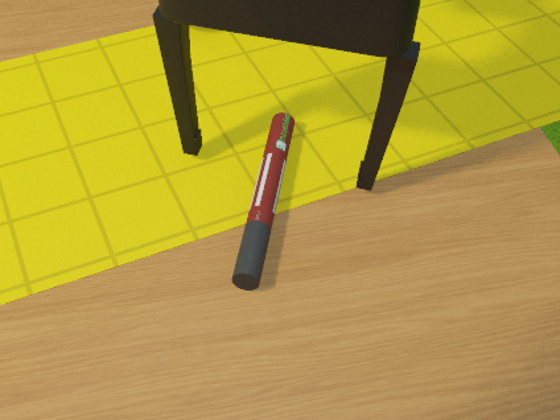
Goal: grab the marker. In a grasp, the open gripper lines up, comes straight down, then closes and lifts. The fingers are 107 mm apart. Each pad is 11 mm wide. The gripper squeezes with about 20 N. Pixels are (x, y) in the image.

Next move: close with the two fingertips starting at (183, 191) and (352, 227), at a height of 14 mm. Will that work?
No.
